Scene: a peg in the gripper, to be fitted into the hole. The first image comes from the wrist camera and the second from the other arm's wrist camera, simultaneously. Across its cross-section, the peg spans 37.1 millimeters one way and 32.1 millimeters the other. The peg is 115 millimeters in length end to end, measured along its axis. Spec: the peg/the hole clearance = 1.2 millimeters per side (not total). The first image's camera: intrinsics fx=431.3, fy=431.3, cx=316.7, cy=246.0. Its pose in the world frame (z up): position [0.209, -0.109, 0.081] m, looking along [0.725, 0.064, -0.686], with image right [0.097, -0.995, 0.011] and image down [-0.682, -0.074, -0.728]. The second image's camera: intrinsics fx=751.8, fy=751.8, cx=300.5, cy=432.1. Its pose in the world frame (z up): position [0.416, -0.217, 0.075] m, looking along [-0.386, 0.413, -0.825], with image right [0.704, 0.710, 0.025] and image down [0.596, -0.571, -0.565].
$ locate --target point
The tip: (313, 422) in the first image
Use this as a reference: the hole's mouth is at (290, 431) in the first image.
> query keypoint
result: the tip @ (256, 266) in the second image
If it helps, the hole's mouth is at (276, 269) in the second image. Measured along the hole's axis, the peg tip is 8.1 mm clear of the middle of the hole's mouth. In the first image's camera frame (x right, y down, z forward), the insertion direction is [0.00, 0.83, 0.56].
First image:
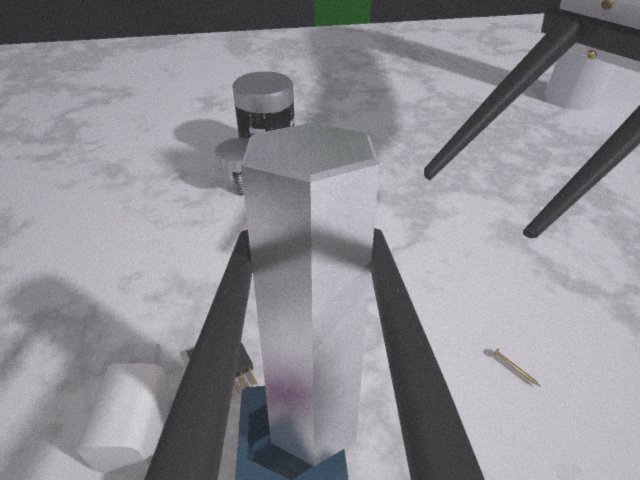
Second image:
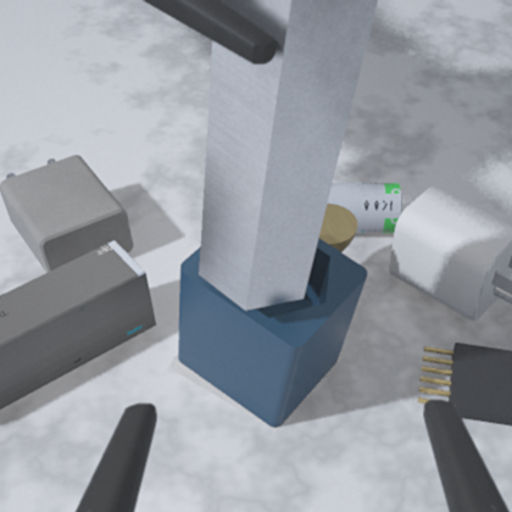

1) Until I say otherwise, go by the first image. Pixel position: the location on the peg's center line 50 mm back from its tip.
(312, 332)
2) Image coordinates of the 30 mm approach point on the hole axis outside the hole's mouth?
(287, 384)
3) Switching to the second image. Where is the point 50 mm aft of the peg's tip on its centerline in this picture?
(277, 132)
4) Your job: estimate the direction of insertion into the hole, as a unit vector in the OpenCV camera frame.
[-0.16, 0.48, 0.86]
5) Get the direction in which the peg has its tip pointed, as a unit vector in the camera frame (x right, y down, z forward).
[-0.16, 0.48, 0.86]
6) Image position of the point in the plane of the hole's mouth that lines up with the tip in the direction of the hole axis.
(254, 283)
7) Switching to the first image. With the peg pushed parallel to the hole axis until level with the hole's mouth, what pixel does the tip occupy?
(313, 434)
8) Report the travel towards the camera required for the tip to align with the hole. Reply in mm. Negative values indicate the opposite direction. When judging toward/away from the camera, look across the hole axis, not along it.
-2
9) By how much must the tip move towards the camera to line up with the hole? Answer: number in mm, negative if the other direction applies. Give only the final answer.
-2
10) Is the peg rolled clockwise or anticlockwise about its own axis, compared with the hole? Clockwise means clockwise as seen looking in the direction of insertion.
Clockwise
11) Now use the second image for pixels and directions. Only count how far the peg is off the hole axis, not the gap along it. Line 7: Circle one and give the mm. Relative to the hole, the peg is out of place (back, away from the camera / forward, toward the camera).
Forward, toward the camera, 7 mm
